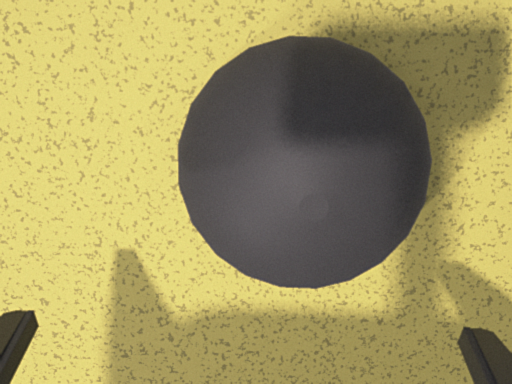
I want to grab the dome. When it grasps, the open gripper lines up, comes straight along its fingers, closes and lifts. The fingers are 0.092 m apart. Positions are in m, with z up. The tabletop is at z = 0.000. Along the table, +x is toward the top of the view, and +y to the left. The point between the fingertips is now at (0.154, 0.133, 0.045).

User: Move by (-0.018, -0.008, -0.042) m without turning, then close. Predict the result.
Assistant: The fingers miss it, and close on air.

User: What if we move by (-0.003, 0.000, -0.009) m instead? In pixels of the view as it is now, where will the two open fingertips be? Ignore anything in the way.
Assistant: (56, 307) and (442, 322)

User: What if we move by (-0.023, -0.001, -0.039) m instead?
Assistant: (107, 310) and (403, 321)

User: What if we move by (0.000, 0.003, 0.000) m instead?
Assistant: (24, 317) and (446, 333)
